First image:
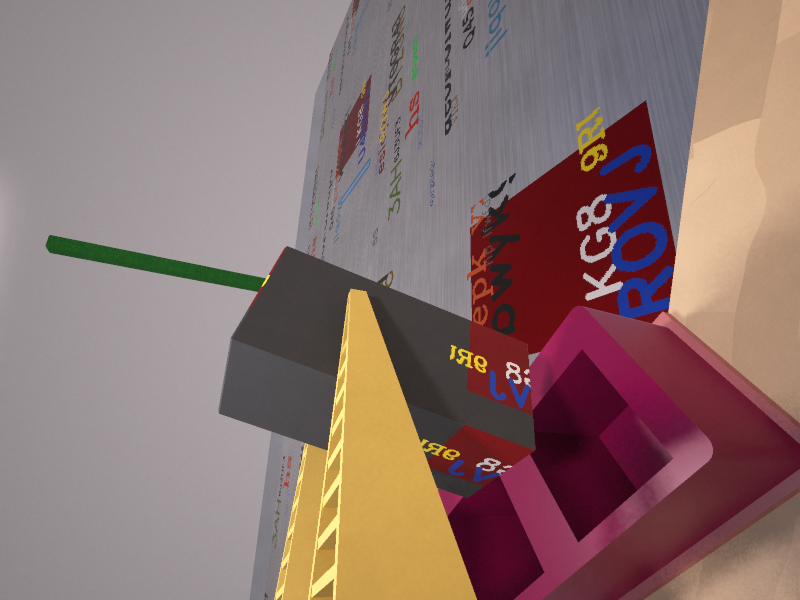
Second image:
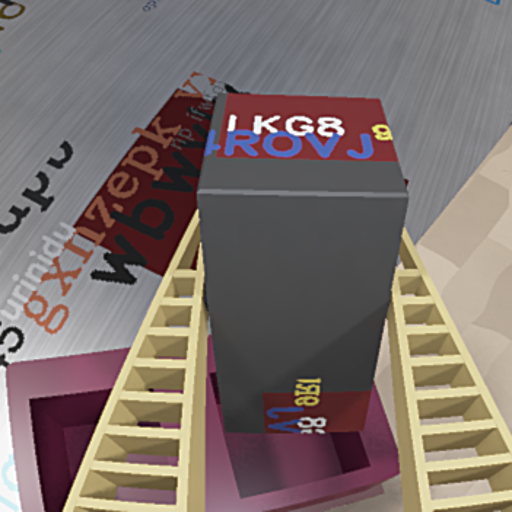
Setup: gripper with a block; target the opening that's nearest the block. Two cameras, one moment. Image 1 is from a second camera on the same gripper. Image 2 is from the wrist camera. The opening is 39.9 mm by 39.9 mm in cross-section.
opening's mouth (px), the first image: (580, 441)
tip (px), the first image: (498, 421)
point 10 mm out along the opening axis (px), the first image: (555, 439)
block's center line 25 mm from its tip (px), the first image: (419, 391)
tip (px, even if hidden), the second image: (292, 379)
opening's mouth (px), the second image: (288, 421)
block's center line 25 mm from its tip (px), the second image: (293, 317)
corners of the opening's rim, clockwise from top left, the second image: (209, 373), (332, 348), (370, 466), (240, 498)
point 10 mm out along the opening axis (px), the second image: (291, 414)
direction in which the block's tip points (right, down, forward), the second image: [-0.11, 0.83, 0.55]
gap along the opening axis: 28.0 mm
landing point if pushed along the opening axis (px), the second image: (283, 404)
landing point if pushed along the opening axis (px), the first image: (570, 427)
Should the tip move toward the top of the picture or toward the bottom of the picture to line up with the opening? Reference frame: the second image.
down
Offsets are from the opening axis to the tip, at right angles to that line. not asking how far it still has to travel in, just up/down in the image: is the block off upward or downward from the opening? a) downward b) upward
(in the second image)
b
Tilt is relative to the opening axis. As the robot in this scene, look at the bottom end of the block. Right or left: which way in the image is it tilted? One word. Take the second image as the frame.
right
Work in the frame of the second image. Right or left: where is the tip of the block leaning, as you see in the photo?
right
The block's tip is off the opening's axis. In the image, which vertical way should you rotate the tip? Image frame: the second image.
Up
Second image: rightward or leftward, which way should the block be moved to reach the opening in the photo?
rightward
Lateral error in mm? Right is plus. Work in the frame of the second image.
-1.9 mm
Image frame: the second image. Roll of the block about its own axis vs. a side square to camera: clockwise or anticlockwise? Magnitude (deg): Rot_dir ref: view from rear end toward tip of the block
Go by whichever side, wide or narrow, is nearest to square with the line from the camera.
anticlockwise, 3°
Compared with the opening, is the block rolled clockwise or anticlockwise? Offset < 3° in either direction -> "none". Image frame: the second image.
clockwise
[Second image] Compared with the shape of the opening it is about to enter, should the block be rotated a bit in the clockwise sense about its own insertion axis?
No
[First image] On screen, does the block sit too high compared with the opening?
Yes
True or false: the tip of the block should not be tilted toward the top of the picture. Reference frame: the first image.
False
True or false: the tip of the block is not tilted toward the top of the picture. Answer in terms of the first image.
True
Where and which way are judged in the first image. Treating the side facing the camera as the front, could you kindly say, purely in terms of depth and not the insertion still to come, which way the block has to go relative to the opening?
Toward the front
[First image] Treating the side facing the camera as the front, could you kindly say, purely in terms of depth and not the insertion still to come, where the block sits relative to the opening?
Behind it
